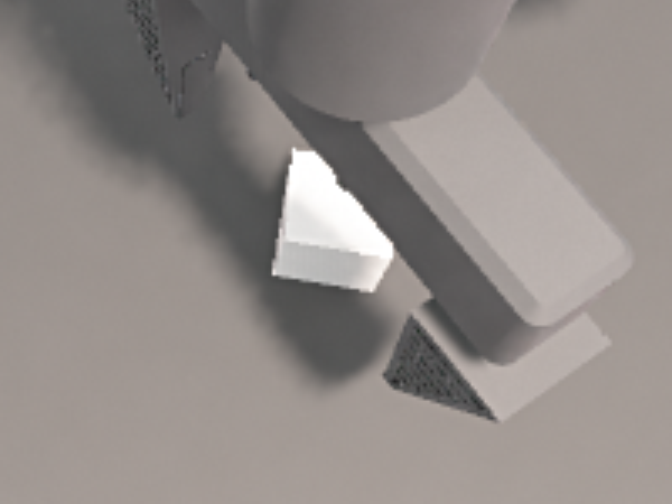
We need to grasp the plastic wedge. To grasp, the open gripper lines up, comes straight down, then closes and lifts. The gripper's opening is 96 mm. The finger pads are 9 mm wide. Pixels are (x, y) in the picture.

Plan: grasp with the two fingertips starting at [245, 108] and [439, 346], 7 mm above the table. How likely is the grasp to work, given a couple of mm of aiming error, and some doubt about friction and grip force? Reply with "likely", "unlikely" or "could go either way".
could go either way
